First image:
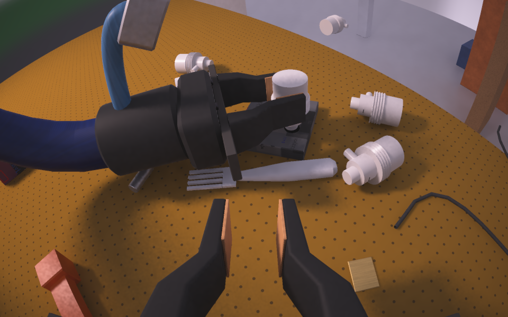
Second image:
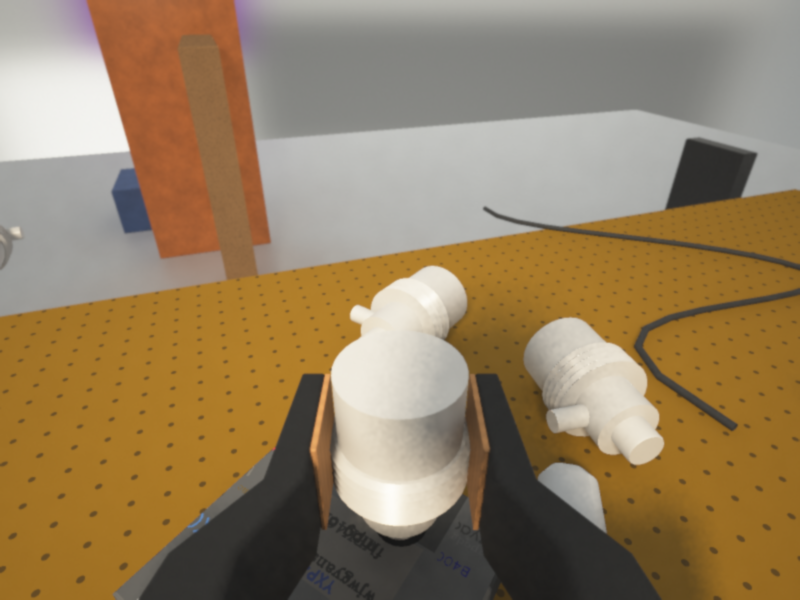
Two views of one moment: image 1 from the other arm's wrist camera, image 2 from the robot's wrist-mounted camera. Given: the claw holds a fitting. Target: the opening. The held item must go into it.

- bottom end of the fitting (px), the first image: (291,126)
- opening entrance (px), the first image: (292,127)
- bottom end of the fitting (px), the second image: (399,519)
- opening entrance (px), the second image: (401,521)
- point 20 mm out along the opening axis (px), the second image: (401,466)
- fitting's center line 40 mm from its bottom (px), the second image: (399,396)
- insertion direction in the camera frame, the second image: [0.00, 0.85, 0.52]
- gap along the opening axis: 1.6 mm
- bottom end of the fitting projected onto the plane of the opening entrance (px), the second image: (399,523)
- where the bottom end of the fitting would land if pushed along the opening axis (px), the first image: (291,127)
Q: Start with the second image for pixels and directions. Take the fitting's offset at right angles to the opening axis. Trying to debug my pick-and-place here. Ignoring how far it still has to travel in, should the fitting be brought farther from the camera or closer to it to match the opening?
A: Farther
